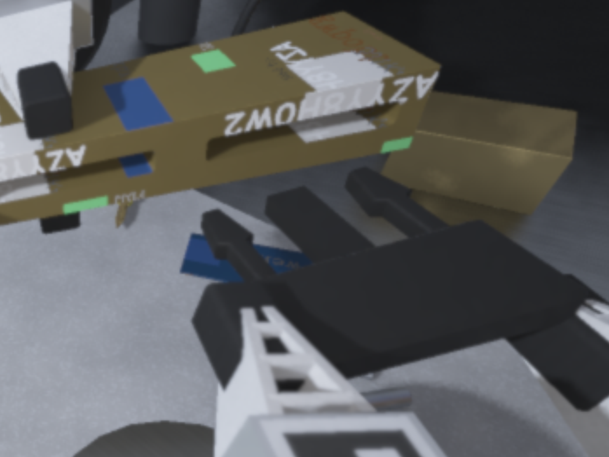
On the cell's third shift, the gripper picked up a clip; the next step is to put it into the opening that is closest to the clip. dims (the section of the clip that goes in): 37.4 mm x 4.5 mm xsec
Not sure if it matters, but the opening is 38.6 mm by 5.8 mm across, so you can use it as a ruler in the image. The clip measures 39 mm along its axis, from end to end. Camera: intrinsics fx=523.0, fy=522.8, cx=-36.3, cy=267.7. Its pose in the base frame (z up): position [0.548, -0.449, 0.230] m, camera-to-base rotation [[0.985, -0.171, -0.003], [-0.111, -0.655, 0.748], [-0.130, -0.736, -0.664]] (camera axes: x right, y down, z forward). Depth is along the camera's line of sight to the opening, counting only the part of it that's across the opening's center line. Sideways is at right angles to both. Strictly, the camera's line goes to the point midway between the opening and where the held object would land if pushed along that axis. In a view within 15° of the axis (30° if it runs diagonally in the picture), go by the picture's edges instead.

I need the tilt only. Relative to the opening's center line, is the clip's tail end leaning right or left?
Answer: Right

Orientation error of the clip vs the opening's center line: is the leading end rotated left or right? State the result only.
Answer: Left

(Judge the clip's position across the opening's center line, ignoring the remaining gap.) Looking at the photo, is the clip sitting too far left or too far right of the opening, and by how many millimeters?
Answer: Too far left, 10 mm

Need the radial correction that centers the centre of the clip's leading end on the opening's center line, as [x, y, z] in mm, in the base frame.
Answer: [8.0, -0.8, 6.6]

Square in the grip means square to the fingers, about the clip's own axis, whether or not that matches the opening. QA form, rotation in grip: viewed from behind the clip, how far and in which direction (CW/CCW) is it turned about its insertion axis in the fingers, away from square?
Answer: 13.0° CCW

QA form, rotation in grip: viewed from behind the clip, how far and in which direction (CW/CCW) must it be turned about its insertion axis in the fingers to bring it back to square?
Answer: 13.0° CW

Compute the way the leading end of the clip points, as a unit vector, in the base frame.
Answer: [-0.04, 1.00, 0.00]

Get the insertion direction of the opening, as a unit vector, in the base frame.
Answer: [0.09, 1.00, 0.01]

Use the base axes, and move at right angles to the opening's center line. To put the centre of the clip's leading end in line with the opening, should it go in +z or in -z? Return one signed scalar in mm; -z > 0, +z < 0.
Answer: -7

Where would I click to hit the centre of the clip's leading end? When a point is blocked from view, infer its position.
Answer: [282, 198]

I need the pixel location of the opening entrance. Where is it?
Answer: [300, 131]

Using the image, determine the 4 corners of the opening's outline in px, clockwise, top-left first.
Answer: [207, 139], [403, 99], [394, 124], [205, 162]

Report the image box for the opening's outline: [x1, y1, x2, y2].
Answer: [205, 99, 403, 162]

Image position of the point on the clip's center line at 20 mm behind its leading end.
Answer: [351, 261]

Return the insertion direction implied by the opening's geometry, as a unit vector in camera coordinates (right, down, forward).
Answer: [-0.02, -0.67, 0.74]

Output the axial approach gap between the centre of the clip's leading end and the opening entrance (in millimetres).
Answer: 13

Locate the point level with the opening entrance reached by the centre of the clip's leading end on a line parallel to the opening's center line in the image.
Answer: [253, 163]
